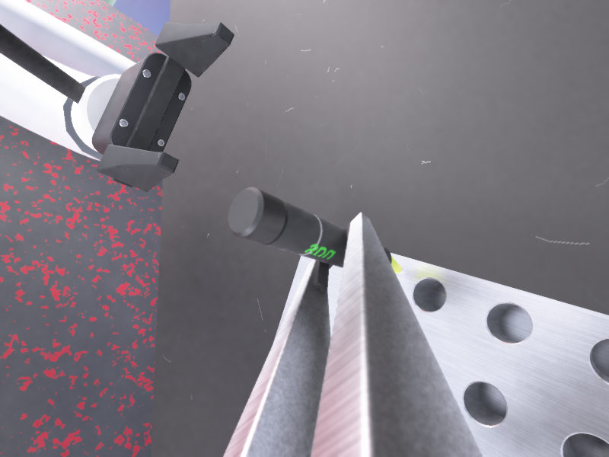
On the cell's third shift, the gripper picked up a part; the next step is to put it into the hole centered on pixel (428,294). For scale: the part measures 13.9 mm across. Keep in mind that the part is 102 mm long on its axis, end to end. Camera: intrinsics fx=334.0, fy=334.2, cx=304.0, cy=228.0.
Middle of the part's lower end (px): (404, 271)
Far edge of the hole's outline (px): (413, 290)
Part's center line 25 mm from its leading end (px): (380, 262)
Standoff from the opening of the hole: 1.3 mm
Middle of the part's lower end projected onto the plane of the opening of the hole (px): (405, 271)

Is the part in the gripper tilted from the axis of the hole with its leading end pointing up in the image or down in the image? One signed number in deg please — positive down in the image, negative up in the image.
1

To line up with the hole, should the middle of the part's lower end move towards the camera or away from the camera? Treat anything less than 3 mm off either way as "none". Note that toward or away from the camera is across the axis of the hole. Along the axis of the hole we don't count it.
Towards

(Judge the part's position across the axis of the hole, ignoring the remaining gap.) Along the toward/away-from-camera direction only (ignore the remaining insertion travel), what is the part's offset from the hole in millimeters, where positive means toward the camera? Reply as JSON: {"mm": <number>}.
{"mm": -13.7}

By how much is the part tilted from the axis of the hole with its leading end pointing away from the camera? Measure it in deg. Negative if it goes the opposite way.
1
